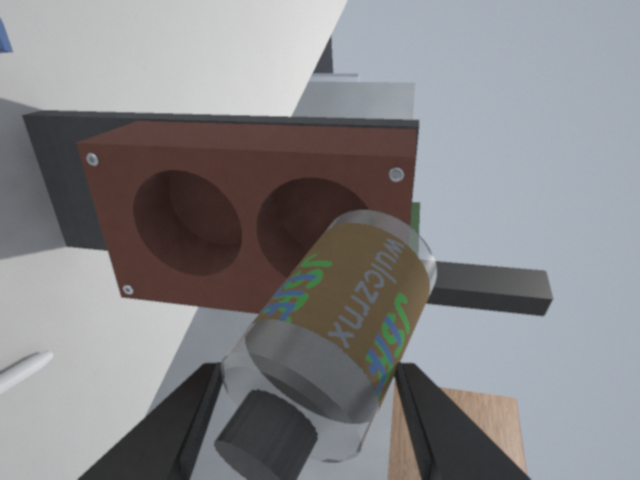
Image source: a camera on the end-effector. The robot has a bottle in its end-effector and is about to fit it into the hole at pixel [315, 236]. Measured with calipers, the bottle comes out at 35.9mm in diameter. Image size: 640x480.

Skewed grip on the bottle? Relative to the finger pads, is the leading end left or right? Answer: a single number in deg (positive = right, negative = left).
28
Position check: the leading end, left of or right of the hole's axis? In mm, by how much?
right, 22.0 mm
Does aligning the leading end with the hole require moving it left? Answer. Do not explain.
yes
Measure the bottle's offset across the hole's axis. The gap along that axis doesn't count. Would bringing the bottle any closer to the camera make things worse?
Yes
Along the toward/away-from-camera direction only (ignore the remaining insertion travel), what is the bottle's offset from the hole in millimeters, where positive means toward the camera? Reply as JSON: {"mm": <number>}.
{"mm": 7.6}
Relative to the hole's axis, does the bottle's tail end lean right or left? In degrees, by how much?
left, 13 deg
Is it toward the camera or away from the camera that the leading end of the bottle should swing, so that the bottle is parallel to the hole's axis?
away
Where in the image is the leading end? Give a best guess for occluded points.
(380, 255)
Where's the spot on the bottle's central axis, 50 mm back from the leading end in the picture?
(298, 389)
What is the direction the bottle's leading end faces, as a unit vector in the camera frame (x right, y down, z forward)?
[0.47, -0.59, 0.66]
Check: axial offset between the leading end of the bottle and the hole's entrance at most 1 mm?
no
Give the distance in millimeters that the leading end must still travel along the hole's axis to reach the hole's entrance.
12.4 mm
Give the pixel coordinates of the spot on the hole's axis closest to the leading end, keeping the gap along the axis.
(307, 254)
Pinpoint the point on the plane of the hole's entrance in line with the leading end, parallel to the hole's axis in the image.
(383, 237)
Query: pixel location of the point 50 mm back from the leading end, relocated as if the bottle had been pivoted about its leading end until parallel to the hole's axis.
(361, 375)
